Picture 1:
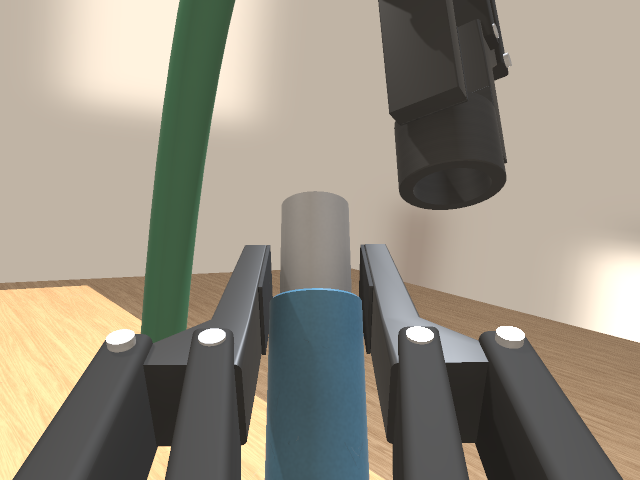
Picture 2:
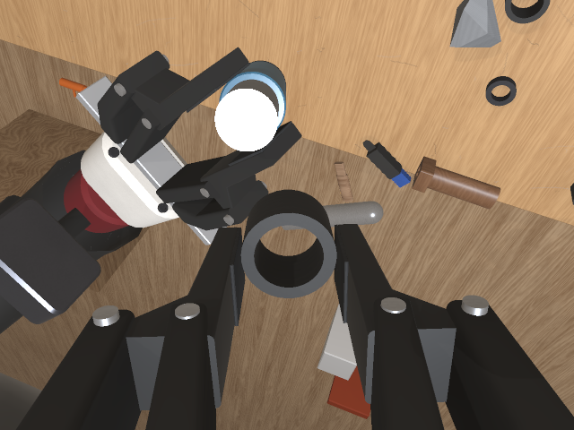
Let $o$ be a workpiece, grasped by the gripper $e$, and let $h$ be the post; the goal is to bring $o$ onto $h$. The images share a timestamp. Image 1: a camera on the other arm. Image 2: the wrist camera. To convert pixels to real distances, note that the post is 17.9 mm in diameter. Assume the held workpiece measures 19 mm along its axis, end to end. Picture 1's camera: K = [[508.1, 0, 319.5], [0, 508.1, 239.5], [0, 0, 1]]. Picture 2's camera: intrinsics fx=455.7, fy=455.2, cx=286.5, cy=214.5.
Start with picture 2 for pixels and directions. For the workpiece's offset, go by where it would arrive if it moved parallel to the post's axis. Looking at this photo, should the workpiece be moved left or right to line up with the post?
It should be moved left.

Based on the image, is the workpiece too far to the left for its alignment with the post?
No

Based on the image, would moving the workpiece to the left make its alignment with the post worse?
No

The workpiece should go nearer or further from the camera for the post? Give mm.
Nearer, 32 mm.
